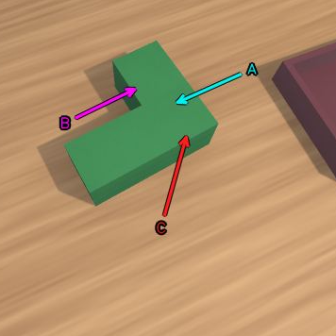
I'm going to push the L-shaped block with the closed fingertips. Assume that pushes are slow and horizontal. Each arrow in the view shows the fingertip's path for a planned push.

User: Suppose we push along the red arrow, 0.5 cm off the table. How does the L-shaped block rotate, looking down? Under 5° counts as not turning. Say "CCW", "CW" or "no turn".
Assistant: CCW
